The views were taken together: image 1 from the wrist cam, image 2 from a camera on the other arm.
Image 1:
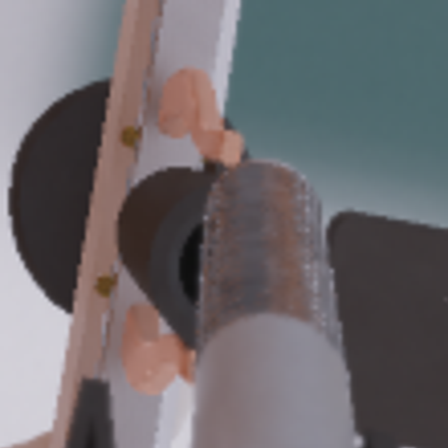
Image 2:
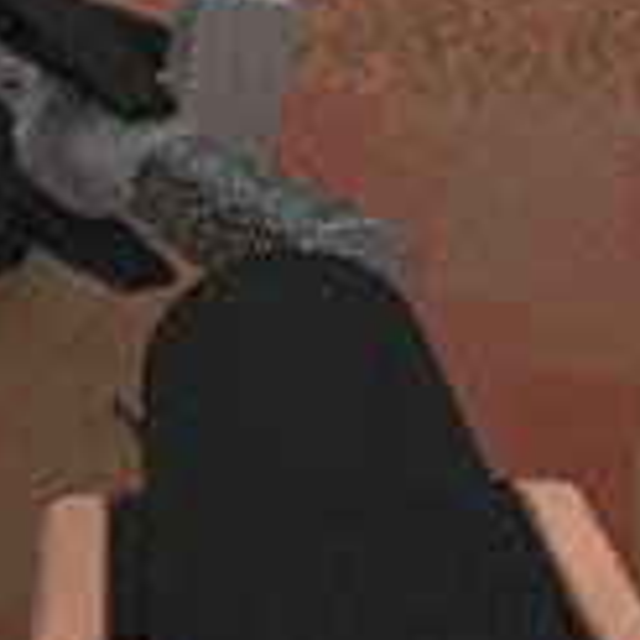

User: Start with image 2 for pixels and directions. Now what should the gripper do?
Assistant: Swing the grasped fastener's rear end 19° right, pivoting on its tip. Shift the grasped fastener 8.9 mm left and 4.4 mm toward the camera. Then push it straight in.
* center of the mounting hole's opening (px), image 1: [235, 270]
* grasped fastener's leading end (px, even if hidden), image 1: [263, 212]
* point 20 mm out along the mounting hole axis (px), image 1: [257, 284]
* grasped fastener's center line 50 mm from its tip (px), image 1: [270, 382]
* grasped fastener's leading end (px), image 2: [353, 290]
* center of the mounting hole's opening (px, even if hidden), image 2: [286, 383]
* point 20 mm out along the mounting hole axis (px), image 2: [264, 295]
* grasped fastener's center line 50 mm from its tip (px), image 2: [186, 190]
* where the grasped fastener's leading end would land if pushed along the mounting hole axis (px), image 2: [393, 392]
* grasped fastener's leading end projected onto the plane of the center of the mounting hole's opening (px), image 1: [237, 202]
